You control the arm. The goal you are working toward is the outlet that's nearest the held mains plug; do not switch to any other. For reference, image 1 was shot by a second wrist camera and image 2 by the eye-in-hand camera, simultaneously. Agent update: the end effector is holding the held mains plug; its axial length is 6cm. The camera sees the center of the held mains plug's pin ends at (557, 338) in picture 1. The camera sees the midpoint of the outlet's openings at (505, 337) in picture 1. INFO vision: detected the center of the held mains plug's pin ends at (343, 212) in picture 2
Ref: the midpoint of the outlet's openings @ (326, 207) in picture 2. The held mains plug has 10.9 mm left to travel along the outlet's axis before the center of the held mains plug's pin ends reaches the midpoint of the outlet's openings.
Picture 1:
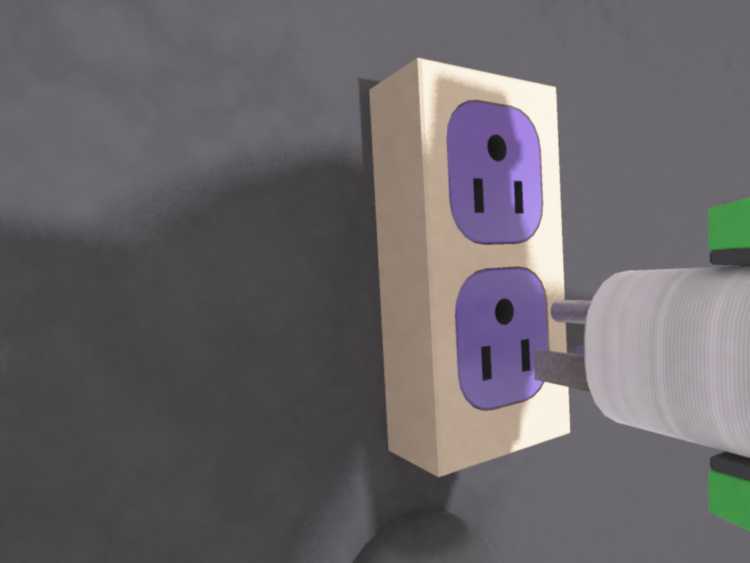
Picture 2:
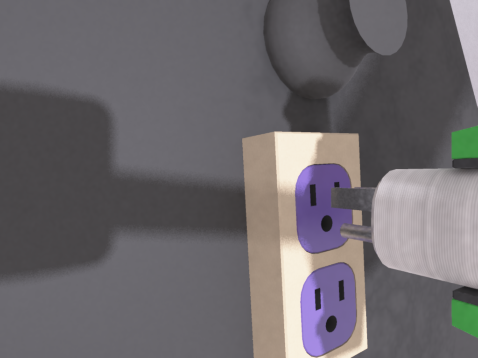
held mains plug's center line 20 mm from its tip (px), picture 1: (645, 347)
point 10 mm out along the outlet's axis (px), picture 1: (541, 341)
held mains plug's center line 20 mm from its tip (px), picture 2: (406, 219)
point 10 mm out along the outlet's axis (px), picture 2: (349, 209)
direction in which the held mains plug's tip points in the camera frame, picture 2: [-0.59, -0.01, 0.81]
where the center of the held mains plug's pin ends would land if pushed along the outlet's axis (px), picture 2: (318, 209)
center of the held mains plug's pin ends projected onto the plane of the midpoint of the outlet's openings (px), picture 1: (517, 333)
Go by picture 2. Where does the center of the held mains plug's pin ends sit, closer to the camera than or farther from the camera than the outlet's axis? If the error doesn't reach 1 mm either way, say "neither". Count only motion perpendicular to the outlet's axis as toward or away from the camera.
closer
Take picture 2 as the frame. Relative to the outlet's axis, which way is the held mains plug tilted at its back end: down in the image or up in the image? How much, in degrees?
0°
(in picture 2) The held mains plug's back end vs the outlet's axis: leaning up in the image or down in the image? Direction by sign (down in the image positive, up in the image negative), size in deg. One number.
0
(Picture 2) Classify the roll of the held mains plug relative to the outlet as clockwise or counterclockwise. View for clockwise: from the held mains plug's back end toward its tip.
clockwise
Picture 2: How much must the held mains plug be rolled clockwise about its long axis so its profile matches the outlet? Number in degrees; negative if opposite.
-4
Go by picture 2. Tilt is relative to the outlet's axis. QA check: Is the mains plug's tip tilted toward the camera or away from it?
The tip is tilted 4° toward the camera.
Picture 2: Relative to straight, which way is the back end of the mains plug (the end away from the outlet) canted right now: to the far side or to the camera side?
Far side
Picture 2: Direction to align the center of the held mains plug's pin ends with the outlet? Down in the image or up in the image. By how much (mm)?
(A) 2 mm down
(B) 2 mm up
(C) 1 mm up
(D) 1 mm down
C
